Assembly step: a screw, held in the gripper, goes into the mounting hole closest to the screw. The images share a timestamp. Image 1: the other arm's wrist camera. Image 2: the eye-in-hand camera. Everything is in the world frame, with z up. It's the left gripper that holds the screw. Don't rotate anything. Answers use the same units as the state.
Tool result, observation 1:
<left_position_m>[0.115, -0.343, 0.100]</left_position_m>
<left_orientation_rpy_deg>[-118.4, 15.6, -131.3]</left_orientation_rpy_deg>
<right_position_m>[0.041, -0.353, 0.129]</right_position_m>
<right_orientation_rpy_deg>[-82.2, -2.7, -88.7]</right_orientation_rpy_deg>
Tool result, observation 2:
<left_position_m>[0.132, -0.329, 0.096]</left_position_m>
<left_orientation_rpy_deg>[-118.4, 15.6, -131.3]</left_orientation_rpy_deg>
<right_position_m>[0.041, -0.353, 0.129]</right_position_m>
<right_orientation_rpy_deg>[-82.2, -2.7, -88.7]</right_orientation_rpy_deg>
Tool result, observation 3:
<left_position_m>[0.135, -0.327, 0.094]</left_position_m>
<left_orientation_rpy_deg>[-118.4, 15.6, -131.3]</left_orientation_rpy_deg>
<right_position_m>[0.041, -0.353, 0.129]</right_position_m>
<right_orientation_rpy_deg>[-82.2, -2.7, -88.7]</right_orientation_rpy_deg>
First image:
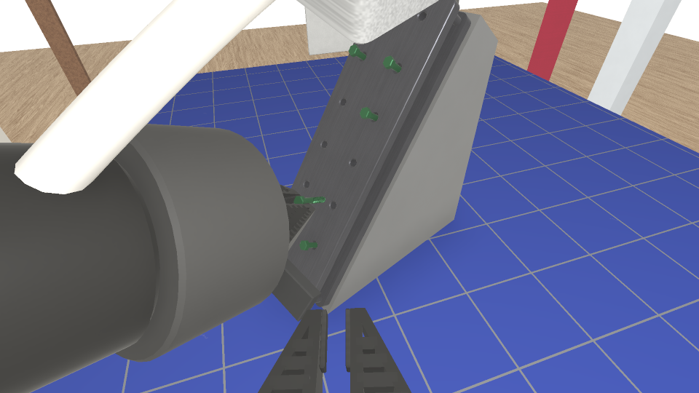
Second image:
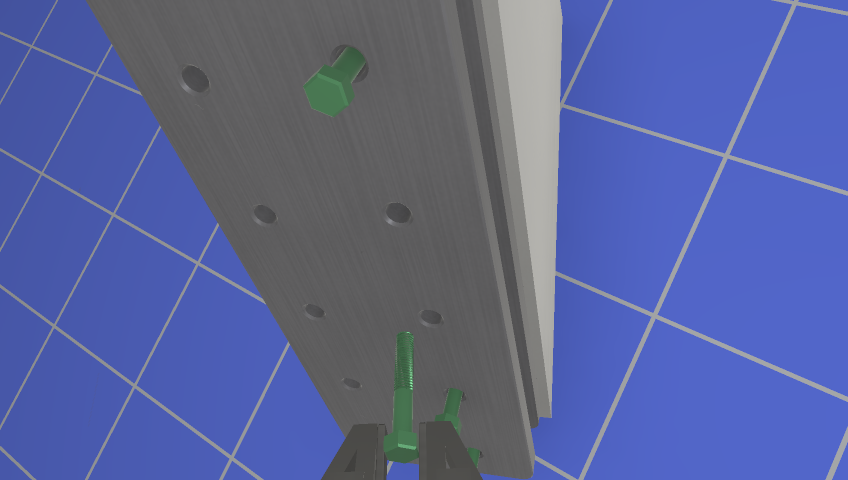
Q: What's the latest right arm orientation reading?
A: [-82.2, -2.7, -88.7]
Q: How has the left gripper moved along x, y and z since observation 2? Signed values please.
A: [0.003, 0.002, -0.002]
